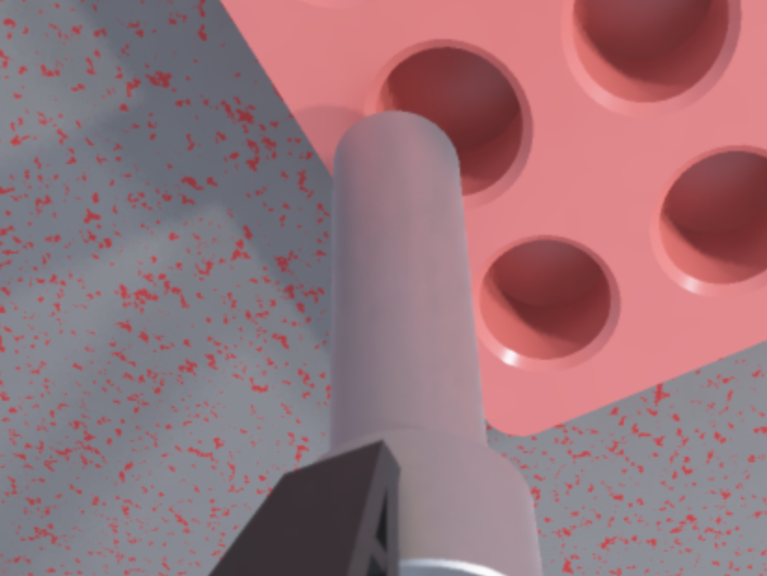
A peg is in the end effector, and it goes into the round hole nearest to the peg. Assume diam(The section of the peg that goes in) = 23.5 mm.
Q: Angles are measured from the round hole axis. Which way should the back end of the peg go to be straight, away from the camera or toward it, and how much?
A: Toward the camera, 7 degrees.
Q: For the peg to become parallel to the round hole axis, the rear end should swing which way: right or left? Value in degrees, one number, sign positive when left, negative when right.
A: 8
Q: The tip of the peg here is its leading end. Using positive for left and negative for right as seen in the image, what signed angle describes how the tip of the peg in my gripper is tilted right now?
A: 8°
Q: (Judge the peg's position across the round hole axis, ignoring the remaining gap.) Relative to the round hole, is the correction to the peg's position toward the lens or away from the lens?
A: Toward the lens
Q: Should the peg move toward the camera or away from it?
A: toward
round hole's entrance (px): [448, 129]
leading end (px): [396, 170]
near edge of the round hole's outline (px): [463, 53]
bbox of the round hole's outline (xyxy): [374, 51, 522, 201]
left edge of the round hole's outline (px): [374, 110]
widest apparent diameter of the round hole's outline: 154 px
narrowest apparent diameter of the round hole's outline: 144 px
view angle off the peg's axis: 32°
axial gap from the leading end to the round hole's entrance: 9.8 mm
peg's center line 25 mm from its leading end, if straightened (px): [383, 233]
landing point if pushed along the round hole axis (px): [401, 148]
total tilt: 10°
